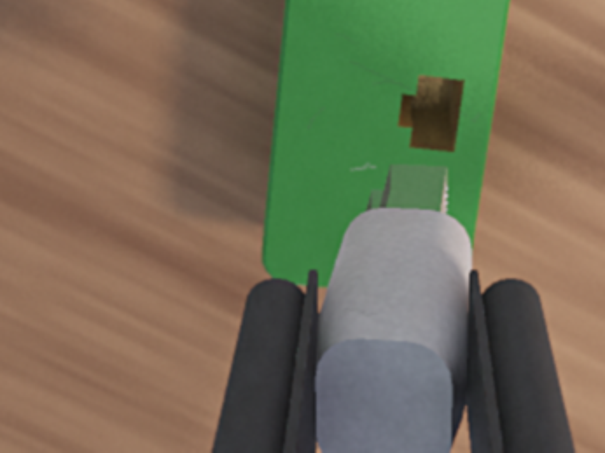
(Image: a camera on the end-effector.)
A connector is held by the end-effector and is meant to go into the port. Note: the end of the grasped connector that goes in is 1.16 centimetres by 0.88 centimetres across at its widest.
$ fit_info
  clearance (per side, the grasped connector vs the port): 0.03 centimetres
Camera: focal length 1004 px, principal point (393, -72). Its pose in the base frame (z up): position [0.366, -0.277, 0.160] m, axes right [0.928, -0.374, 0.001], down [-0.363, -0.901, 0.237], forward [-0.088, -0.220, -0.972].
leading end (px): (418, 210)
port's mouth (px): (436, 114)
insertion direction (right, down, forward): [0.00, -0.24, 0.97]
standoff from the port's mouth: 35.2 mm
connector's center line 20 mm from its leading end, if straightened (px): (423, 313)
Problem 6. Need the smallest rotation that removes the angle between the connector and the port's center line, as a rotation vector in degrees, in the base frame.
[6, 4, 0]
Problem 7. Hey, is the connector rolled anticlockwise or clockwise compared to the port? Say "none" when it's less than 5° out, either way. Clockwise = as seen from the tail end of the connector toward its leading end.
anticlockwise
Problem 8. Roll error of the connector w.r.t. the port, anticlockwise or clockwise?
anticlockwise
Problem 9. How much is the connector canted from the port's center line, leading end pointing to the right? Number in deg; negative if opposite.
5
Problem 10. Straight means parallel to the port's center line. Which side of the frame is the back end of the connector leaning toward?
Left
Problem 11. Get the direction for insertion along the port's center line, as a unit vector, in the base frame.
[0.00, 0.00, -1.00]
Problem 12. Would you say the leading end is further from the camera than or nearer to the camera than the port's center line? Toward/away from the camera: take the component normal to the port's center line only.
nearer
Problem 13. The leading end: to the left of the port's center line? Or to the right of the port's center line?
left
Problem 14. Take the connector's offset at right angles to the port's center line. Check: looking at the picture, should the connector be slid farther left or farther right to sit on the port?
Farther right
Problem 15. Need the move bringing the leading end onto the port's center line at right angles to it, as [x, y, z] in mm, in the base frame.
[2.2, -4.6, 0.0]
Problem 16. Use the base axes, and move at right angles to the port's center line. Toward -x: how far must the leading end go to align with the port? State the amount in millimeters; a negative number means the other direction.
-2.2
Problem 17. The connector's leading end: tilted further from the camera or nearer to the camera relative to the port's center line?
further
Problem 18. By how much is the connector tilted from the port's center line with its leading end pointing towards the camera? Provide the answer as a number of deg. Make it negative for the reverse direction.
-5
